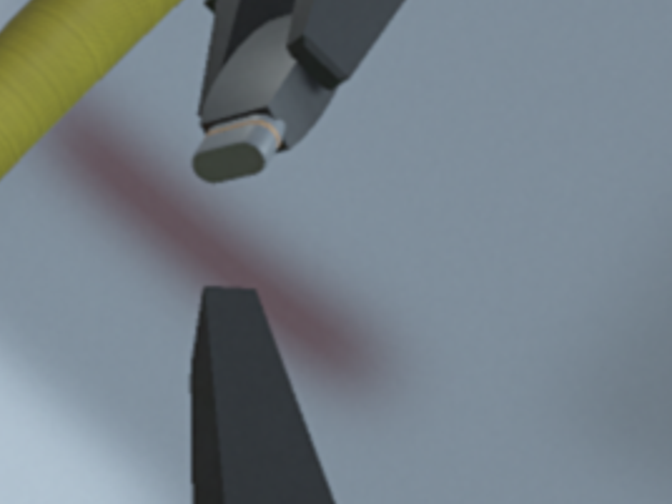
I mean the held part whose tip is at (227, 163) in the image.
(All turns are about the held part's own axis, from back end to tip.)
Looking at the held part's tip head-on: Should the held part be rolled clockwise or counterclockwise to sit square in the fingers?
counterclockwise
